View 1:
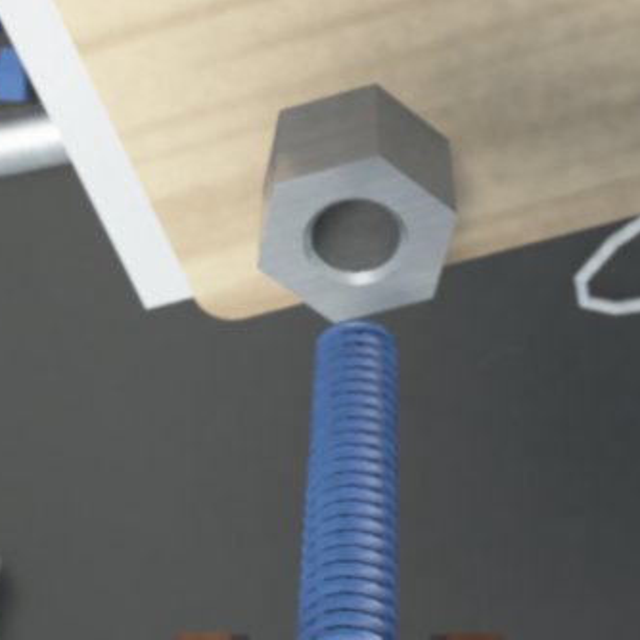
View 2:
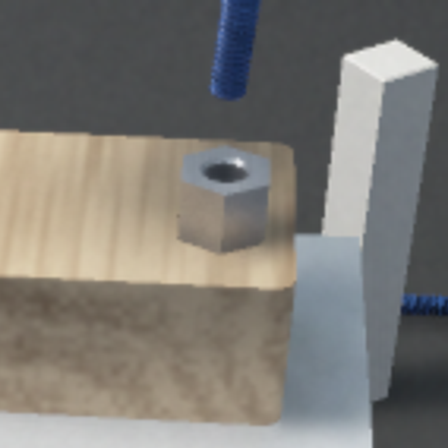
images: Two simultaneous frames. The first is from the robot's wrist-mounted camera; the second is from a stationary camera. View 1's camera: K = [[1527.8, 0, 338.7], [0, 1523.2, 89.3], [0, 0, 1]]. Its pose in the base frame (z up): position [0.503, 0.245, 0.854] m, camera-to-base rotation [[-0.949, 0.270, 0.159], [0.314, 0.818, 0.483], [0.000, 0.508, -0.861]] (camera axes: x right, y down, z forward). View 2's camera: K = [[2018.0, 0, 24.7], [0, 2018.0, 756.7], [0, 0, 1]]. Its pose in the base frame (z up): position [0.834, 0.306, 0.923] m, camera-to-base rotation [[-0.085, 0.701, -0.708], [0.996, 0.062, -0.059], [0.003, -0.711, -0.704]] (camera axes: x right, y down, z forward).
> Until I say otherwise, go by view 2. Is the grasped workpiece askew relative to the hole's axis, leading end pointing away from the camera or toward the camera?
Away

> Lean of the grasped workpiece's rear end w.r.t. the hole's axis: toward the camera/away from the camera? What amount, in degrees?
Toward, 3°

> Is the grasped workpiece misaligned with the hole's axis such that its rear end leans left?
No

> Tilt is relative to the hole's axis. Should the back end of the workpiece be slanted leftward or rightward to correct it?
It should be slanted leftward.

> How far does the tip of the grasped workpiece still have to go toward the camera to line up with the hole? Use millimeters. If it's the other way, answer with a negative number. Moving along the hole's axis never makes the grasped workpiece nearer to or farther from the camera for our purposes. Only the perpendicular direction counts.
+0.2
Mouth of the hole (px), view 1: (355, 241)
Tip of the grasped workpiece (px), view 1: (357, 347)
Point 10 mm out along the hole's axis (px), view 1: (357, 322)
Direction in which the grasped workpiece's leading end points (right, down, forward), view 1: [0.03, -0.58, 0.81]
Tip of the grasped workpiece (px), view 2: (227, 91)
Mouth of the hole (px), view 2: (225, 170)
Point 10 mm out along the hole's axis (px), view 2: (230, 114)
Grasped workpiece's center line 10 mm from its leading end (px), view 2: (236, 34)
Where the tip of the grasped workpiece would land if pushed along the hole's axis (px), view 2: (221, 169)
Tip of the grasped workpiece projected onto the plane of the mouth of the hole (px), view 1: (355, 234)
